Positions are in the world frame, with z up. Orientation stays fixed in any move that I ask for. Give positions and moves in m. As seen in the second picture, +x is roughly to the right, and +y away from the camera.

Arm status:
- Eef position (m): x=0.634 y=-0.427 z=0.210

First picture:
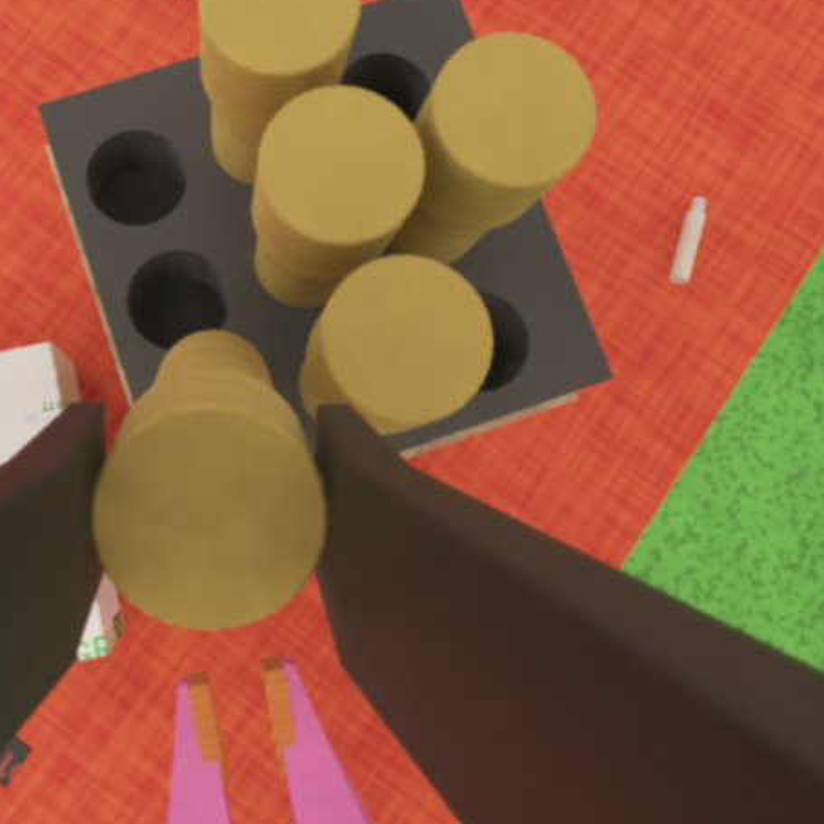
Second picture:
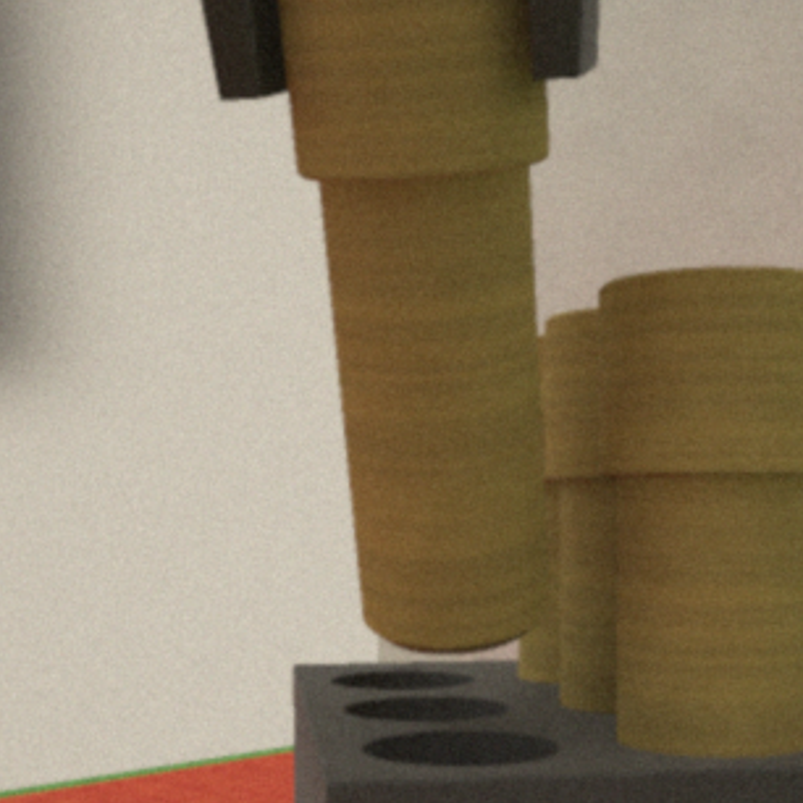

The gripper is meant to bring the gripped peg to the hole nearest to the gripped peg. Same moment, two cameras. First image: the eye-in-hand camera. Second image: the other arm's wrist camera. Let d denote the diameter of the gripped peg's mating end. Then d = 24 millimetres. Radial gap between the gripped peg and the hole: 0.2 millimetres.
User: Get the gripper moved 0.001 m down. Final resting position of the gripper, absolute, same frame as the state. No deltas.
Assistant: x=0.634 y=-0.427 z=0.209
